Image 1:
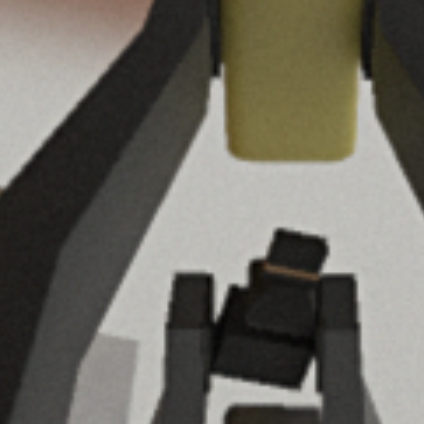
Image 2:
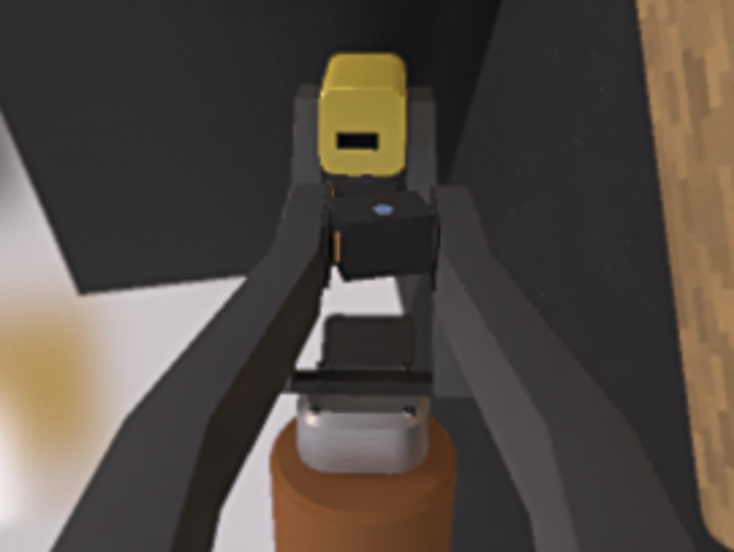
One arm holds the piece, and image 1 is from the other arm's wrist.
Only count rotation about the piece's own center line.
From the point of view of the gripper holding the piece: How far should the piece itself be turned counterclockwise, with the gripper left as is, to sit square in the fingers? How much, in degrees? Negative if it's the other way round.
0

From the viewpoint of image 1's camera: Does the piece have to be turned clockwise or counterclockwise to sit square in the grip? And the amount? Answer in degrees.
0 degrees

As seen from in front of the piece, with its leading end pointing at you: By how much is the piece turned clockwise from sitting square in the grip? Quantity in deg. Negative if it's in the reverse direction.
0
